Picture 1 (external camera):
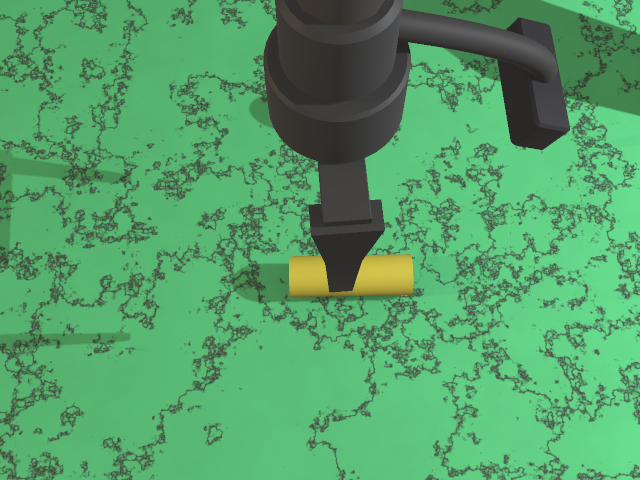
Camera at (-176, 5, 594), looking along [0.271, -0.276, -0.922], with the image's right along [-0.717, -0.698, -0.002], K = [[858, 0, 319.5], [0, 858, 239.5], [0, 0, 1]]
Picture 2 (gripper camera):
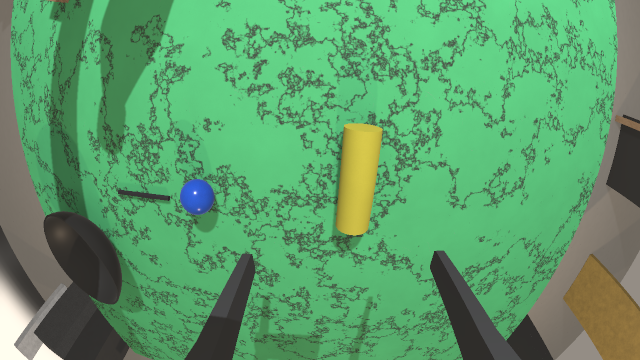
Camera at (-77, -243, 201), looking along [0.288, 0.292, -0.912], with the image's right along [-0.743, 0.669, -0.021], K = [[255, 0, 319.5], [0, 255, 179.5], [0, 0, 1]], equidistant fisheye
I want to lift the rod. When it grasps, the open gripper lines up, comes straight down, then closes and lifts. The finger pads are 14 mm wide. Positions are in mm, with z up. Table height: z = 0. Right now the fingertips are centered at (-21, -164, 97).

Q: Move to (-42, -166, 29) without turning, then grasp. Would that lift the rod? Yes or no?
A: No

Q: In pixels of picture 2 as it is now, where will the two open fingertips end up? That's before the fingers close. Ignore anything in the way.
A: (291, 184) and (422, 183)

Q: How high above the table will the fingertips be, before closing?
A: 29 mm
